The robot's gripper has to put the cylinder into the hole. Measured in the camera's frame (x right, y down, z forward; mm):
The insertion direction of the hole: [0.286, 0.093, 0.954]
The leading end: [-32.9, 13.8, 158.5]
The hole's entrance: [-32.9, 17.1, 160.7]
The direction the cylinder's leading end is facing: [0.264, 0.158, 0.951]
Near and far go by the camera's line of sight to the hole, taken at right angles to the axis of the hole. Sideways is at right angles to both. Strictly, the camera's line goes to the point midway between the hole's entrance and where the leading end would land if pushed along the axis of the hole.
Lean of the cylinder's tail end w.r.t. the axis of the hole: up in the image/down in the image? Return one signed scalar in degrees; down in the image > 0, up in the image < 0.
-3.7
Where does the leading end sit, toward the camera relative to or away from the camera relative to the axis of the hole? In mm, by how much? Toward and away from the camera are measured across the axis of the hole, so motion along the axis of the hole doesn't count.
1 mm toward
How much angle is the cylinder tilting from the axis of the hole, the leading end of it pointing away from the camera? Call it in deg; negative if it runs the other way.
1.2
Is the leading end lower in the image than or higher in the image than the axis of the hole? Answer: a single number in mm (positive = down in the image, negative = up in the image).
-3
